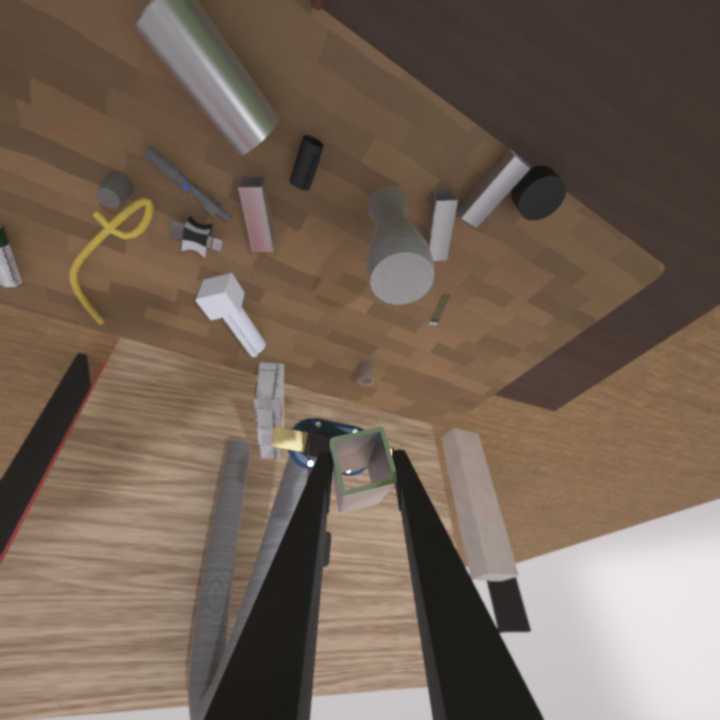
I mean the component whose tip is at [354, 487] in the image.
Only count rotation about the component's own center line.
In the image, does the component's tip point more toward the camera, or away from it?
away
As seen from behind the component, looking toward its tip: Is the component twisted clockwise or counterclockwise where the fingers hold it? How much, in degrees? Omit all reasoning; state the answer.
counterclockwise, 12 degrees
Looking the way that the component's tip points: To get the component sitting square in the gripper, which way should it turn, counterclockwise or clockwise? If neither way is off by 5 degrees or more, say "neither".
clockwise
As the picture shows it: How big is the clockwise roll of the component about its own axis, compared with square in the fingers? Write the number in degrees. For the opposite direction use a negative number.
-12
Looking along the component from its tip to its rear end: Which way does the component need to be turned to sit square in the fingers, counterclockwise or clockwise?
counterclockwise
